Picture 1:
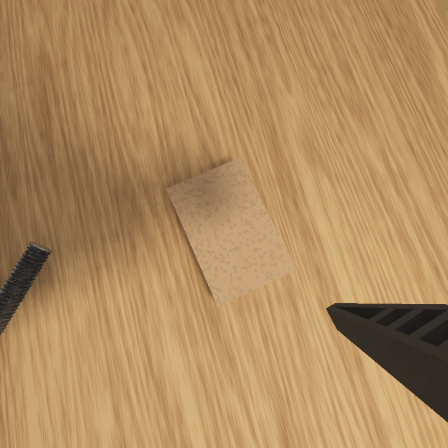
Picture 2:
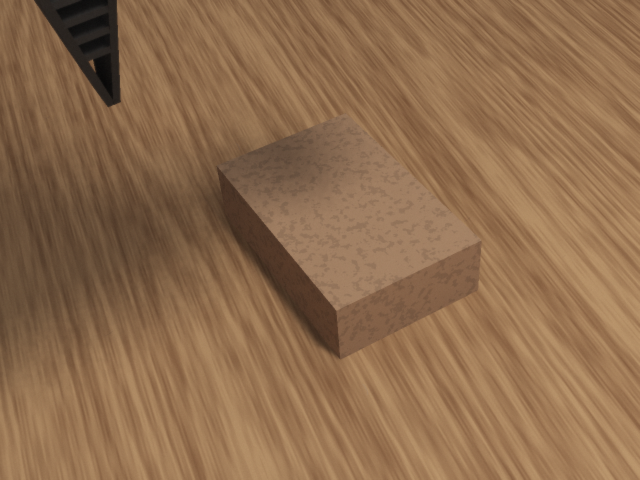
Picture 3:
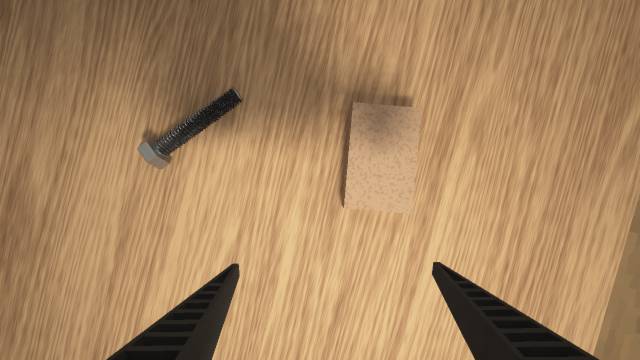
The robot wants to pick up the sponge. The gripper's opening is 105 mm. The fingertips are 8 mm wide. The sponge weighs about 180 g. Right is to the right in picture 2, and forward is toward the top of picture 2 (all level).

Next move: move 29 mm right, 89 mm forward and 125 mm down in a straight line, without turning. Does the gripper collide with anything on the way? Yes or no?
No
